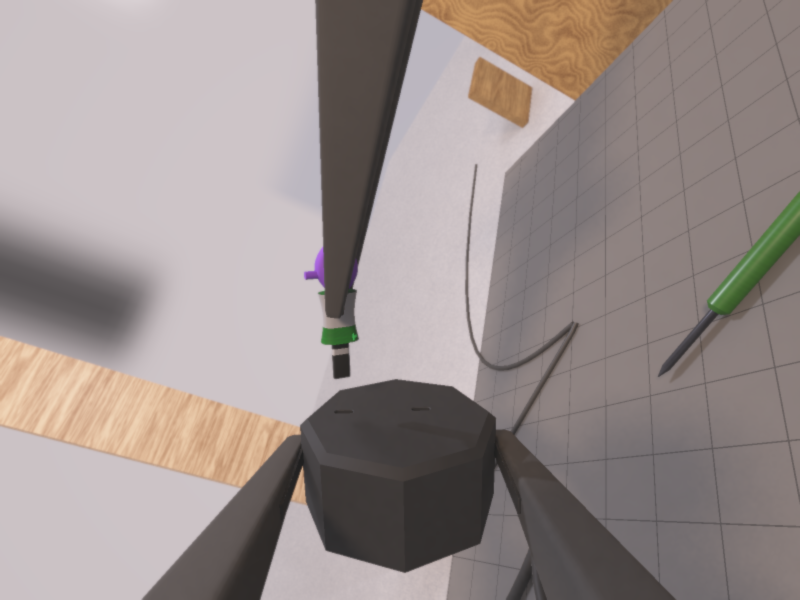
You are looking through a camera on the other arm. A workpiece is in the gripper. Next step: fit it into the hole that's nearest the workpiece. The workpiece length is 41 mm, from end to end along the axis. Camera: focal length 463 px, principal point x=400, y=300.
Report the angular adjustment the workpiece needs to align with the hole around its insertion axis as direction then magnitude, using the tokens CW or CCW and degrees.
CW 19
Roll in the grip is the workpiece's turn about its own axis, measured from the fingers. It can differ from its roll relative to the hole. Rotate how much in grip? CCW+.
-22°
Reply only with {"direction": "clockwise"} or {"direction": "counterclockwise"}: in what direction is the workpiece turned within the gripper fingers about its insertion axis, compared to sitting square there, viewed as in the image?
{"direction": "counterclockwise"}
